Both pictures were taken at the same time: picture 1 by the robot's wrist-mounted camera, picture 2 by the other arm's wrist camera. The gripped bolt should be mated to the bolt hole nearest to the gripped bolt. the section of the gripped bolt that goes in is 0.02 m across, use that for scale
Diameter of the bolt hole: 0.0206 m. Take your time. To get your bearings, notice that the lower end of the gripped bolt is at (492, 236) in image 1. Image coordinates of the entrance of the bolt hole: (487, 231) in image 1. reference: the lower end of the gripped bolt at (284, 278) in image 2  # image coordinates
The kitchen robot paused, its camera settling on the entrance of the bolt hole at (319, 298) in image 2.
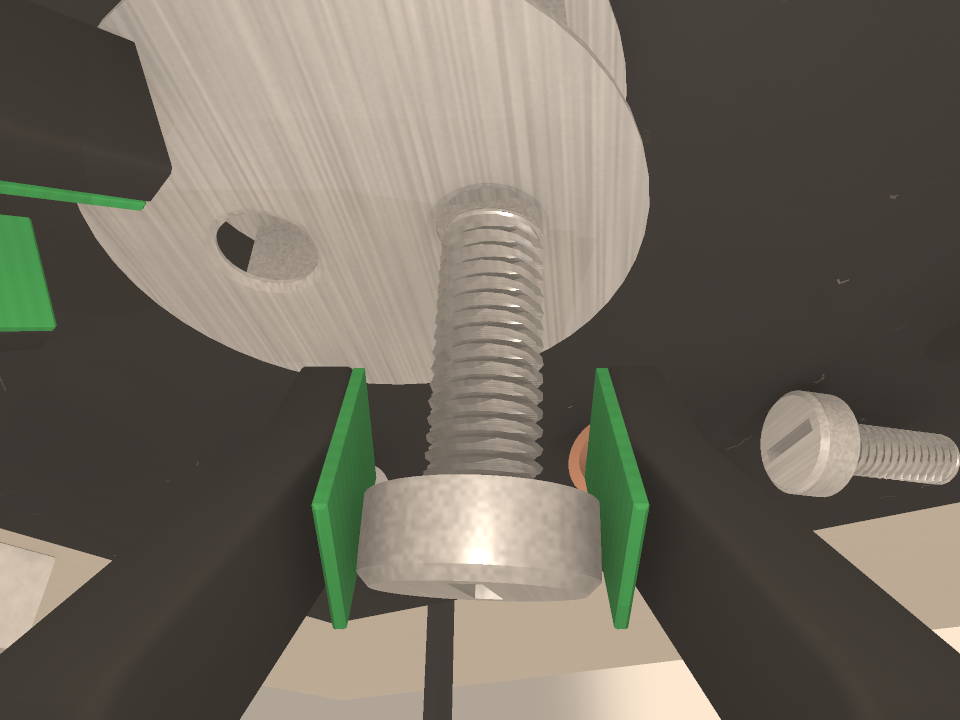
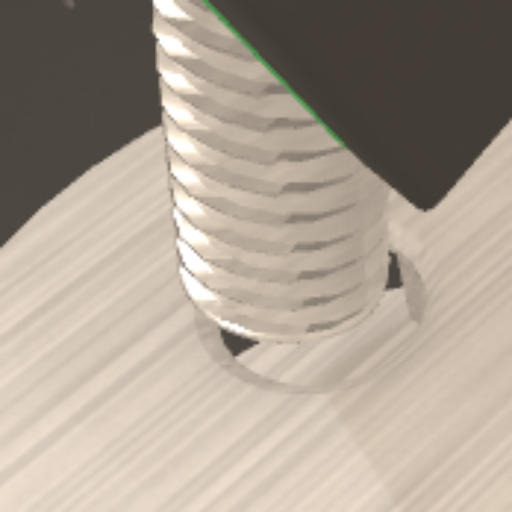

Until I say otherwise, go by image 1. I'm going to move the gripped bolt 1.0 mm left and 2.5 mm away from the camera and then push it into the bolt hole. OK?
Not yet. Tilt the gripped bolt's back end 3 deg right and 11 deg towards the camera, pivoting on its tip. Then make that move, and push it straight in.
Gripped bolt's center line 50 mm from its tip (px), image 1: (482, 494)
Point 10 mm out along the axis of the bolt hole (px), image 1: (487, 269)
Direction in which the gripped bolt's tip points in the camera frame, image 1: [0.04, -0.92, 0.39]
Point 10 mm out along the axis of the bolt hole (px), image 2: (298, 223)
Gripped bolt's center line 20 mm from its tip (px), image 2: (277, 98)
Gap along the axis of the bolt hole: 3.9 mm
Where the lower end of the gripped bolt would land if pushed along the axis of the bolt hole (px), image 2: (293, 306)
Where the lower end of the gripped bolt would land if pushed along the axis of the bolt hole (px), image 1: (492, 221)
